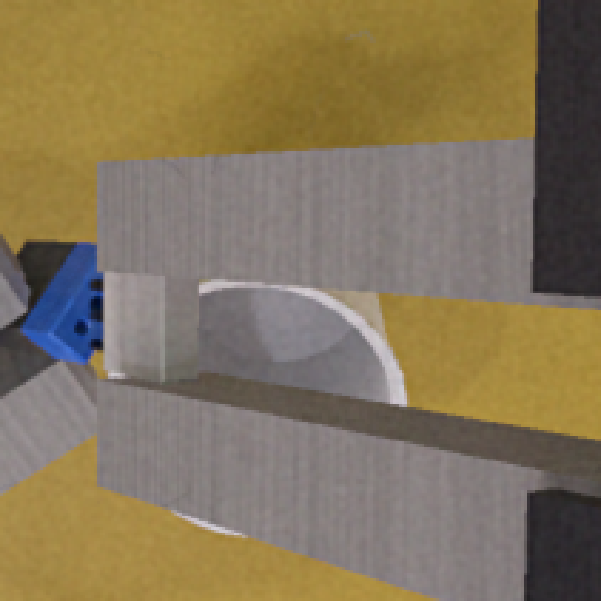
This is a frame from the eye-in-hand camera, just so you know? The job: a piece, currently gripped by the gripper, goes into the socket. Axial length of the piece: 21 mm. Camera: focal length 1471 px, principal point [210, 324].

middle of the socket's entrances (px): [98, 303]
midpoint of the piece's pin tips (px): [94, 314]
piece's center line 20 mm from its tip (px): [177, 327]
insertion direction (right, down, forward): [-0.54, -0.07, 0.84]
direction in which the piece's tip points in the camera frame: [-0.51, -0.07, 0.86]
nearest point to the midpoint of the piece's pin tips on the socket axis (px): [102, 304]
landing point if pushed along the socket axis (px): [91, 314]

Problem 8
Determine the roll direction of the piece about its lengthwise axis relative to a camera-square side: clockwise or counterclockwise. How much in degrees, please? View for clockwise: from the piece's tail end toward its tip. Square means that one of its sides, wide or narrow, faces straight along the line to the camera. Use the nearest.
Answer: counterclockwise, 9 degrees

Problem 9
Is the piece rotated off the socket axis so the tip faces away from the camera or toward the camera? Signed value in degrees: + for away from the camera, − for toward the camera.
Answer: +2

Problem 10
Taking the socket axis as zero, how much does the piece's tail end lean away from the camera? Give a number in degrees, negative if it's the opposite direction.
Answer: -2

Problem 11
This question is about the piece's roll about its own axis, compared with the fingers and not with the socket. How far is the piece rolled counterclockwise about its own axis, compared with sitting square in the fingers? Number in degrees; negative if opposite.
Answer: 0

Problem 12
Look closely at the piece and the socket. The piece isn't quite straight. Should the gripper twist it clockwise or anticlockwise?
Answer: clockwise

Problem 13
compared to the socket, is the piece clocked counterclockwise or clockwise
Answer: counterclockwise

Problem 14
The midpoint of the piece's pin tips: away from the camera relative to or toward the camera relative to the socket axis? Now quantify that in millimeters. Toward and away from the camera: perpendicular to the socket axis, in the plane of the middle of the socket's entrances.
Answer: toward, 0.8 mm

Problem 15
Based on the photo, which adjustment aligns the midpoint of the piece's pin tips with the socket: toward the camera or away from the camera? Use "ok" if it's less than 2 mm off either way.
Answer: ok
